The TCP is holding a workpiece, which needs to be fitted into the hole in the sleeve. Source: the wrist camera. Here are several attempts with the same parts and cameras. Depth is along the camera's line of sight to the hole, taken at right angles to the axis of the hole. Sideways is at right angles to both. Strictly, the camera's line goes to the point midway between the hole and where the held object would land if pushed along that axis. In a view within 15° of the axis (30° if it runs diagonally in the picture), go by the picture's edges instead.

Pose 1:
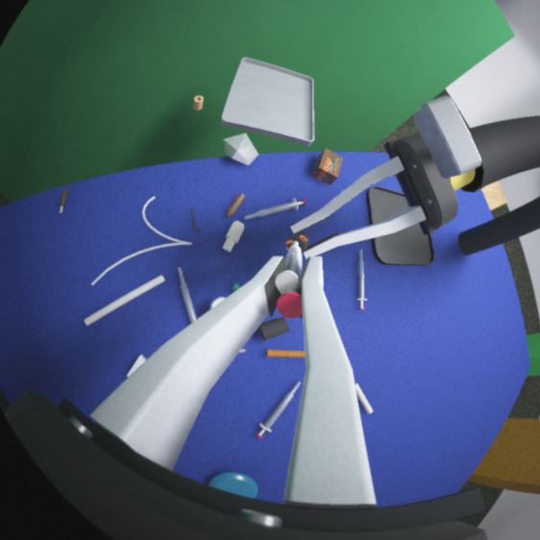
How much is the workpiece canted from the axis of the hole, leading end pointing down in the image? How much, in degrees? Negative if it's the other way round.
-4
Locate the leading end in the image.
(295, 244)
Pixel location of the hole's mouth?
(295, 245)

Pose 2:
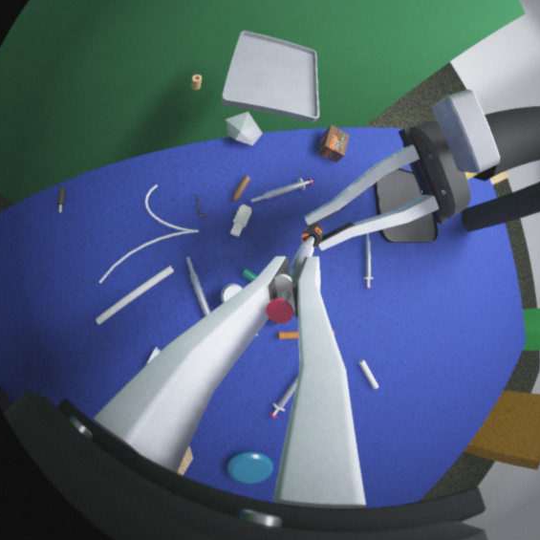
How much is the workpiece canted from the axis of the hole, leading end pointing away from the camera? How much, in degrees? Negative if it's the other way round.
0
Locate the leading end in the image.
(311, 239)
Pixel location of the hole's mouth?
(311, 239)

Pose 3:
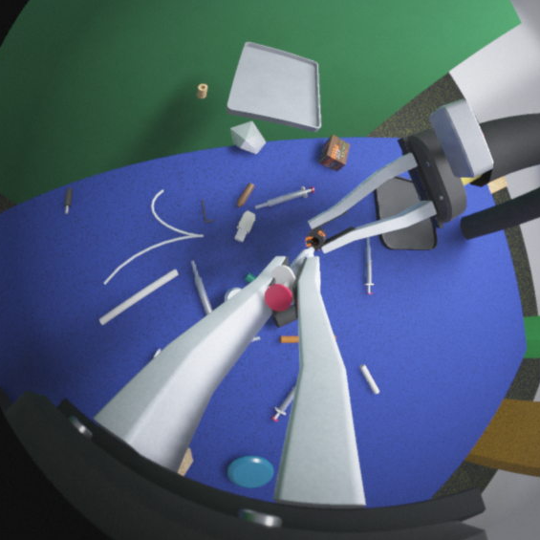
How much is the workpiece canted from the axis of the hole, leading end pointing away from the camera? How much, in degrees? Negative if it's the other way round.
5
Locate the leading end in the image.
(310, 249)
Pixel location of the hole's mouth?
(314, 241)

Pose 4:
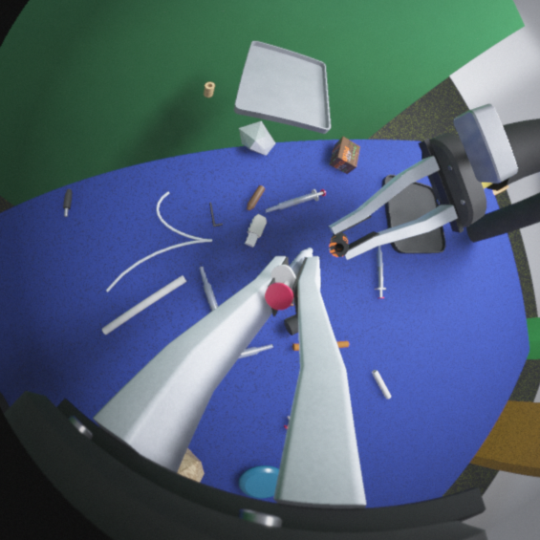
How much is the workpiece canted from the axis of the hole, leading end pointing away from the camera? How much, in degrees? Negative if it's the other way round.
6
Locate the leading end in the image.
(309, 250)
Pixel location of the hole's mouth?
(338, 247)

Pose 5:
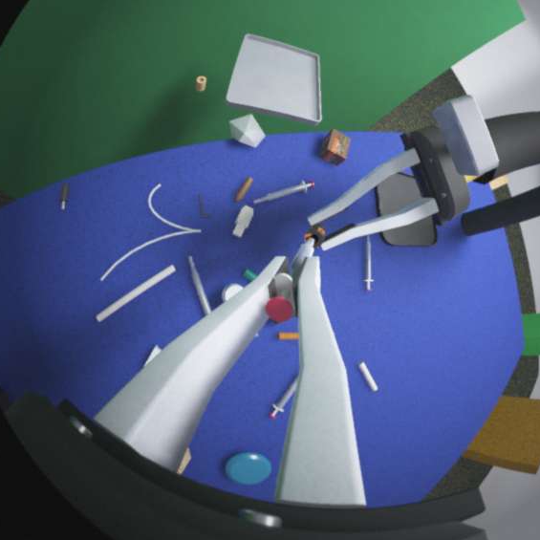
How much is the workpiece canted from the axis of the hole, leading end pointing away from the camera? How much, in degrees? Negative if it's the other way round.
0
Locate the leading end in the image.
(311, 240)
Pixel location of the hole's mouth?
(314, 239)

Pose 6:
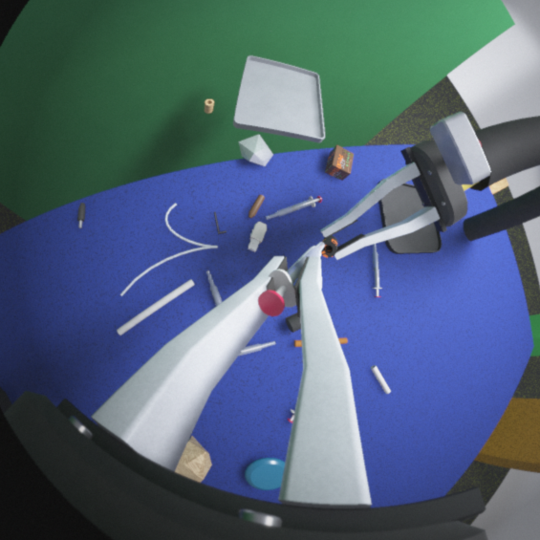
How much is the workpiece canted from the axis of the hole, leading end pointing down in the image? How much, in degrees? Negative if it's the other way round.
0
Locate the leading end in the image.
(321, 244)
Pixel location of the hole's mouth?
(328, 249)

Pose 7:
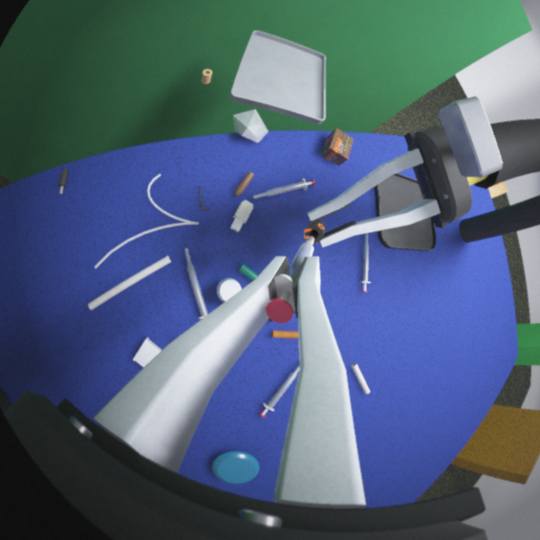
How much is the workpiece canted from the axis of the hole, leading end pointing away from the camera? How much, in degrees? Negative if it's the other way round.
-2
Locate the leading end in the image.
(311, 239)
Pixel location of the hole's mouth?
(313, 234)

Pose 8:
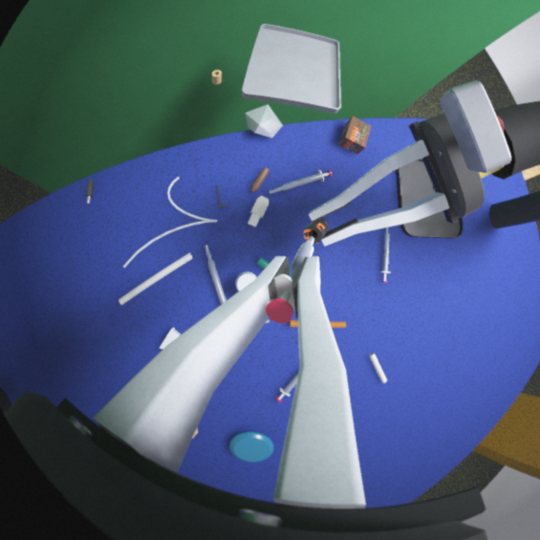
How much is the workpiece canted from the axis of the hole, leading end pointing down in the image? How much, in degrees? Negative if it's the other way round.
3
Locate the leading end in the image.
(311, 239)
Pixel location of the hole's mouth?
(312, 234)
